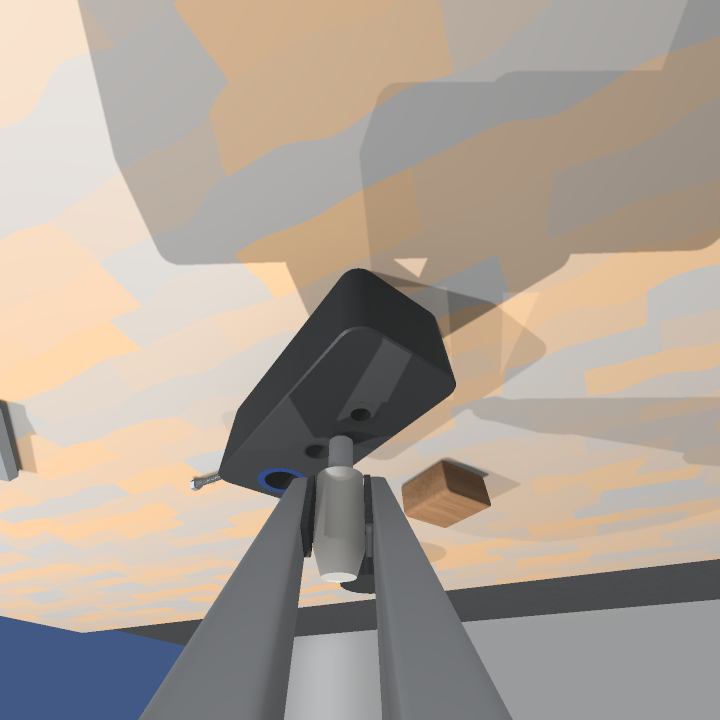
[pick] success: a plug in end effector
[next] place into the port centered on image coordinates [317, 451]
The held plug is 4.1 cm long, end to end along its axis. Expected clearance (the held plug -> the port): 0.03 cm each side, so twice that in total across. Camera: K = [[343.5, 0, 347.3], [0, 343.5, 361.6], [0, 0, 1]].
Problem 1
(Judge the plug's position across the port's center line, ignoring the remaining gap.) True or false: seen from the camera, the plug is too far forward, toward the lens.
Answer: True
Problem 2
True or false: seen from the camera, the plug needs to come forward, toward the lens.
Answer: False
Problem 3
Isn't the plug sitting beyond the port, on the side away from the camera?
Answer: No
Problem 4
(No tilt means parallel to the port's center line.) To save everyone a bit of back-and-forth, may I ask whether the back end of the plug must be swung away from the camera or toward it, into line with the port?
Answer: Toward
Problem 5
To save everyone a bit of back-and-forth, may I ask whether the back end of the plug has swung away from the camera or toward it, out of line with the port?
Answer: Away
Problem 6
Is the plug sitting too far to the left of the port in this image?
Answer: No
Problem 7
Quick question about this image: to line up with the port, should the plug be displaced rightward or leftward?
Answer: It should be displaced leftward.
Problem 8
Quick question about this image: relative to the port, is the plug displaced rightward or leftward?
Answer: It's displaced rightward.
